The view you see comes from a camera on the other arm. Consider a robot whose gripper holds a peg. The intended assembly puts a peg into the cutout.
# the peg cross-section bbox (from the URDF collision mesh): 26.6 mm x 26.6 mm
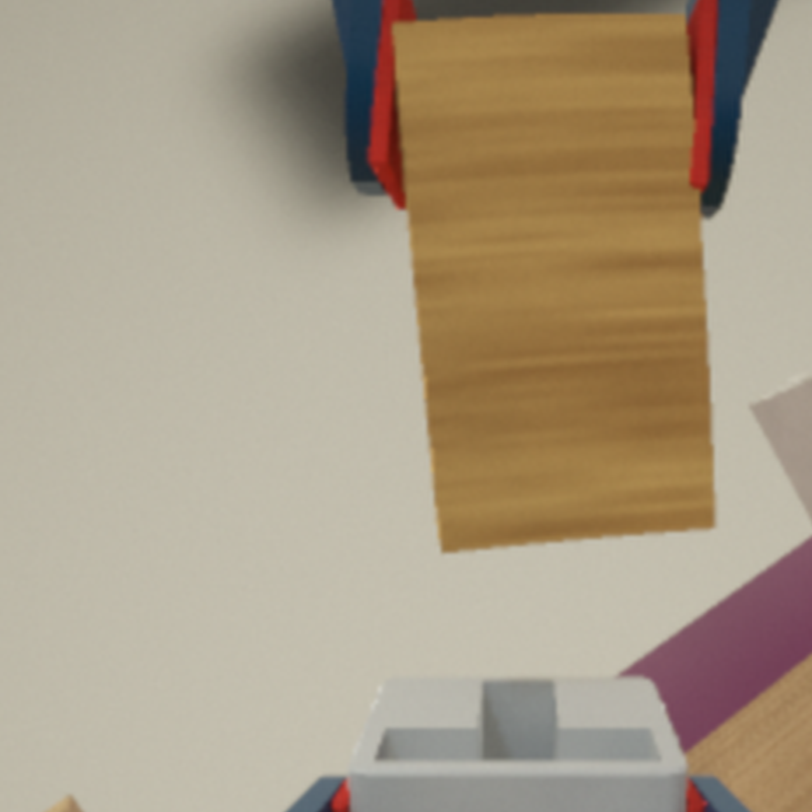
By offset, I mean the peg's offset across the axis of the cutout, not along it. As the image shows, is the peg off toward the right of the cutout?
Yes
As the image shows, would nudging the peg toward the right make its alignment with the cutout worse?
Yes
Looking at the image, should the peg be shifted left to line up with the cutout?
Yes
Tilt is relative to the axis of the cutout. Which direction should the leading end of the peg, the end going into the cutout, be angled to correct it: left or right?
left
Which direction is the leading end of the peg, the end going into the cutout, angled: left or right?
right
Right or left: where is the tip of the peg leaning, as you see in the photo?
right
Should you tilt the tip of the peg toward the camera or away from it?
toward
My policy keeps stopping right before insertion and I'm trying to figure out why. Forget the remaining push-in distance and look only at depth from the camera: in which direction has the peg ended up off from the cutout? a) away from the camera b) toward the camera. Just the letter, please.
a
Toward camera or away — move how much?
6.8 mm toward the camera.
